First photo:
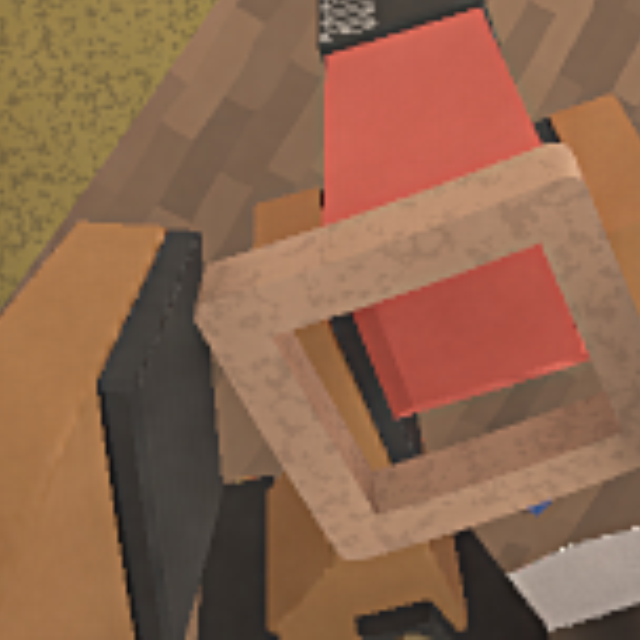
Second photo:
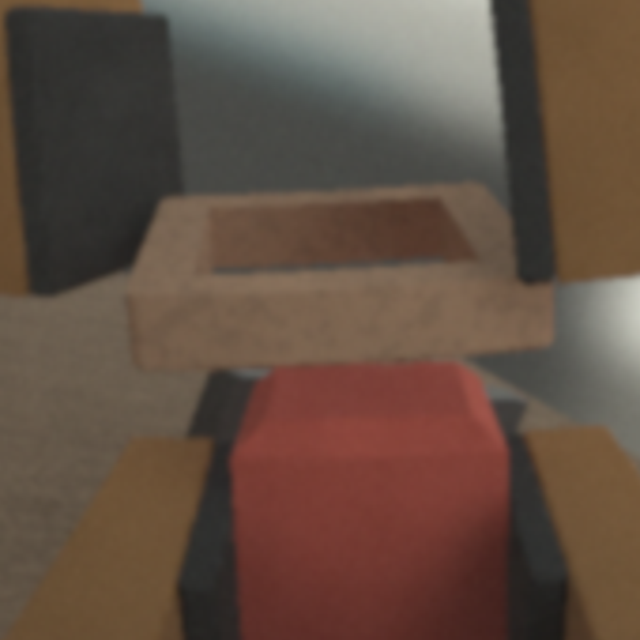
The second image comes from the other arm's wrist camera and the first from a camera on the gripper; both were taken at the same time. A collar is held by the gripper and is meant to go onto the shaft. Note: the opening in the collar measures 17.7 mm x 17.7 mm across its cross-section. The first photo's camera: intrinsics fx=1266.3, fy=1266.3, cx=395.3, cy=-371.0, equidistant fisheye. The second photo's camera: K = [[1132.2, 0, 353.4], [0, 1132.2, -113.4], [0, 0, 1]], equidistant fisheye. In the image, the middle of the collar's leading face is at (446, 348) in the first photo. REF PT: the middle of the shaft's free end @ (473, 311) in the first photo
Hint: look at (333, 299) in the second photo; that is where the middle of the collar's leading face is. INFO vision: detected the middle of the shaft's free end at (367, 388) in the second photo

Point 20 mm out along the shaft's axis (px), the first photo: (509, 466)
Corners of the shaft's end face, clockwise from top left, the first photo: (358, 264), (536, 209), (583, 353), (413, 405)
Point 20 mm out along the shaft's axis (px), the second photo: (360, 105)
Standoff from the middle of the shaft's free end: 6.3 mm
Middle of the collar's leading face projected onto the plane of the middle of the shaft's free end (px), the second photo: (336, 383)
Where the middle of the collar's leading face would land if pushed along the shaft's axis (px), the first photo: (439, 305)
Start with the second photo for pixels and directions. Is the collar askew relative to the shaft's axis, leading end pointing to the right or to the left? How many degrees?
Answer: 1° right
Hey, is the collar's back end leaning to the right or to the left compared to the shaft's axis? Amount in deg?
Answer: 1° left
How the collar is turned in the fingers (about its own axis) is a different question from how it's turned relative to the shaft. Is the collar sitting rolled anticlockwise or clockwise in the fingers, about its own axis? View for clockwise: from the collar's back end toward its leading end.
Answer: Anticlockwise
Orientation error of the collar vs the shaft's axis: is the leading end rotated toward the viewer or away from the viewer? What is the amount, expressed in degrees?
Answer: 6° away
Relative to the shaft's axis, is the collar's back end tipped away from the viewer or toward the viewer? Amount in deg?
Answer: 6° toward
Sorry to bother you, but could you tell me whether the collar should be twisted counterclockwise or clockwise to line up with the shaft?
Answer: Clockwise
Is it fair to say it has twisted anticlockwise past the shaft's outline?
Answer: Yes
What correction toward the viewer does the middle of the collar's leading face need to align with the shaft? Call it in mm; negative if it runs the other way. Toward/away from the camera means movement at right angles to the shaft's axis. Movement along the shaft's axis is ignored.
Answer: 1.4
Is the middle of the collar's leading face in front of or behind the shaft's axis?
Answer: Behind
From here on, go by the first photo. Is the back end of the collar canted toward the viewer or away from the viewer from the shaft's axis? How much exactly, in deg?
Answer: 6° away
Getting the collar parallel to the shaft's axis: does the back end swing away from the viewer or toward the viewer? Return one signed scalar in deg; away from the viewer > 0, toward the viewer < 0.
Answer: -6
